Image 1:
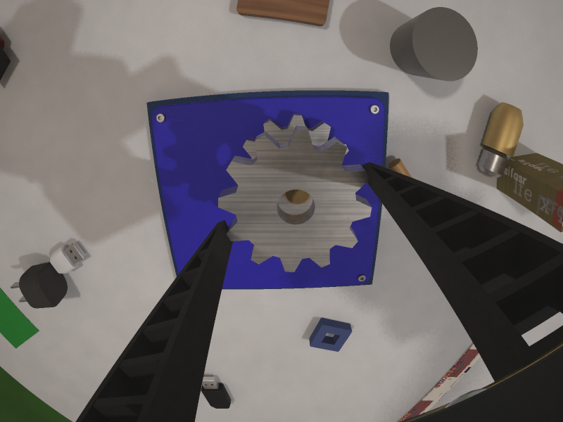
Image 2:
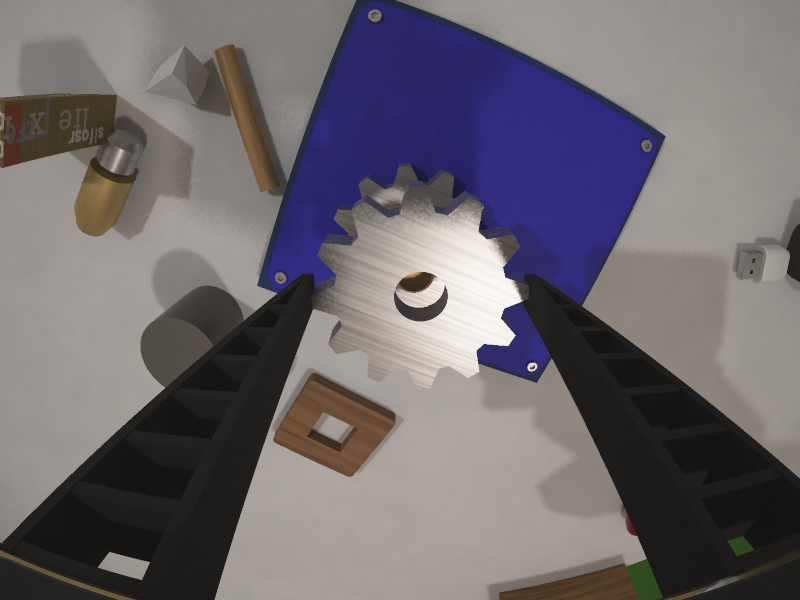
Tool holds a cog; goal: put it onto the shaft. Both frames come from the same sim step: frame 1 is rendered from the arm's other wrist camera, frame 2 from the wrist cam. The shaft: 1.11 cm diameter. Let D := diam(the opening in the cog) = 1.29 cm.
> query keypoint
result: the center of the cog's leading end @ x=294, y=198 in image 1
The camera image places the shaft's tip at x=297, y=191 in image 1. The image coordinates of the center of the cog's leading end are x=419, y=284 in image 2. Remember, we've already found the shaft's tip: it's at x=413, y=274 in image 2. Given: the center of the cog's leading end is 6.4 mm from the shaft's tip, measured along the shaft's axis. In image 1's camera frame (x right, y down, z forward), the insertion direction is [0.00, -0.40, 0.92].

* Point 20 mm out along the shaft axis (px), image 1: x=300, y=213
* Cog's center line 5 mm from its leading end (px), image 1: x=295, y=203
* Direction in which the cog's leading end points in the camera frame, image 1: [0.00, -0.40, 0.92]
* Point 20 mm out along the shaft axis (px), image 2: x=416, y=305
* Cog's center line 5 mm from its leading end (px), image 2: x=420, y=292
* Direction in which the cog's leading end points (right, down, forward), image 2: [0.00, -0.40, 0.92]
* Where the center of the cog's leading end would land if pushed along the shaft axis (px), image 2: x=418, y=275
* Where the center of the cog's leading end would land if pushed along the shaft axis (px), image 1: x=294, y=192
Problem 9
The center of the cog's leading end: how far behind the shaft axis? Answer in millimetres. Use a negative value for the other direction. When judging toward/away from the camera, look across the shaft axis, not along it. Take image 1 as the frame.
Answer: 0.1
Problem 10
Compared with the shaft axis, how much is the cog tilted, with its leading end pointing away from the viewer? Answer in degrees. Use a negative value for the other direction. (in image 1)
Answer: 0.0
